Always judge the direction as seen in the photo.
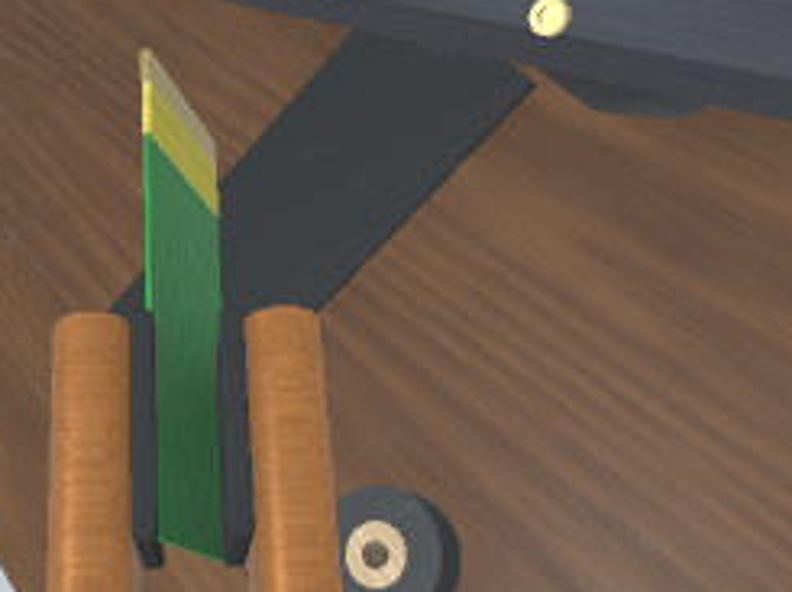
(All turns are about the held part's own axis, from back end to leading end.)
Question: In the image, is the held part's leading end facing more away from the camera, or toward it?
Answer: away
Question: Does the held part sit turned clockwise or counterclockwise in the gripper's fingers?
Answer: counterclockwise
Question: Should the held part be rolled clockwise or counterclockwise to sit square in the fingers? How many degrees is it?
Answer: 23° clockwise
